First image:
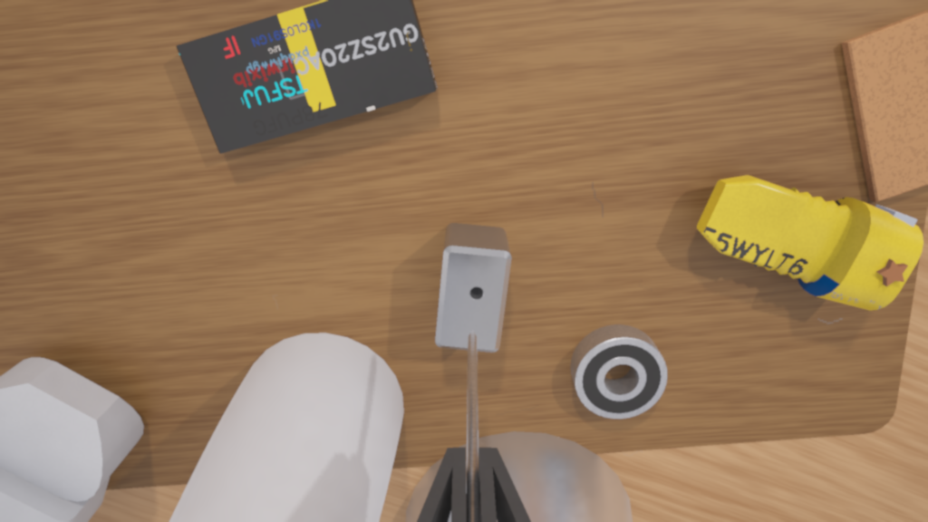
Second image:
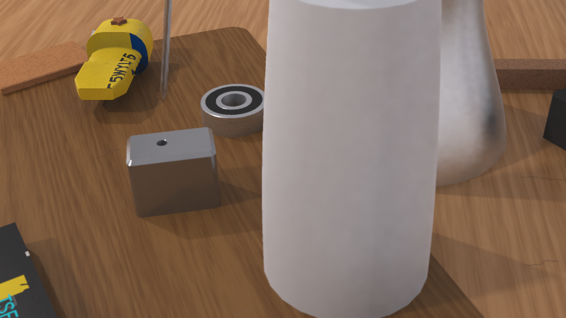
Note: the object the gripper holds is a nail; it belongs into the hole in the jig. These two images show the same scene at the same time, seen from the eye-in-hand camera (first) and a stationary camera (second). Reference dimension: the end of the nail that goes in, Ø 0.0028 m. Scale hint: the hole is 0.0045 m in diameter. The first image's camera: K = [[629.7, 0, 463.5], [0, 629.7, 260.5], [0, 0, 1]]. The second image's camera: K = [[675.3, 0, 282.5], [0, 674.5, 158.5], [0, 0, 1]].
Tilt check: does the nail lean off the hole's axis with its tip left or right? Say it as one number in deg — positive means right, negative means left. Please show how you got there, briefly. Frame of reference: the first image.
Tip at (472, 330)
50 mm back along its center line: (472, 455)
If it were straight, that would be at (475, 425)
The difference has a component of 3.9 px left
At about 4.37 px/mm, that's 3.9 / 4.37 = 0.9 mm
Its tail end leans asin(0.9 / 50) = 1° that way, so its tip points right
=> 1
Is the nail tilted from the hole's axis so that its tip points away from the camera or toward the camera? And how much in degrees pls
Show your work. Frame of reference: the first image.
If it were straight, the nail would be seen about 25° from end-on
It's seen about 35° from end-on
Its tail end leans 35 - 25 = 10° away from the camera, so its tip points toward the camera
=> Toward, 10°
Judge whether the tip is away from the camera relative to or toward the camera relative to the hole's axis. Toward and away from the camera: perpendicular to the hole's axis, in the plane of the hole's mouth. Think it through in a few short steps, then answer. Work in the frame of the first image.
The first image: tip at (472, 330), hole at (476, 293)
The second image: tip at (163, 99), hole at (162, 142)
Let g be the gap along the axis, d the offset away from the first image's camera, and s the offset to the right in the first image
s ≈ -1.8 mm
In the first image it looks 10.9 mm out along the axis: 0.38 g + 0.93 d + 0.01 s = 10.9
In the second image it looks 17.5 mm out along the axis: 0.84 g + 0.05 d + 0.54 s = 17.5
Solving: g = 21.8 mm, d = 2.8 mm
=> Away
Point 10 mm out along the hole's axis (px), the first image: (477, 305)
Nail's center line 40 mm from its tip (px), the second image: (168, 5)
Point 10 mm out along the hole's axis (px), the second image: (158, 122)
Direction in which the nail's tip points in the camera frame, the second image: [-0.14, 0.83, 0.54]
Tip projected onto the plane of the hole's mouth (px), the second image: (169, 143)
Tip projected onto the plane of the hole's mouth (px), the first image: (471, 301)
